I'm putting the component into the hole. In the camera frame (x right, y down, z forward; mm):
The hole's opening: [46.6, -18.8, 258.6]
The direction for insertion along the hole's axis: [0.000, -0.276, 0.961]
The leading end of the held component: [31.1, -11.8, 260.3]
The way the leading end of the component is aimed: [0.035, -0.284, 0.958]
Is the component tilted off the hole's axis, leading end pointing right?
yes
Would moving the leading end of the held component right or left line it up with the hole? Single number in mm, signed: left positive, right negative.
-15.5
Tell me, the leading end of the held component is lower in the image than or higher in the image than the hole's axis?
lower
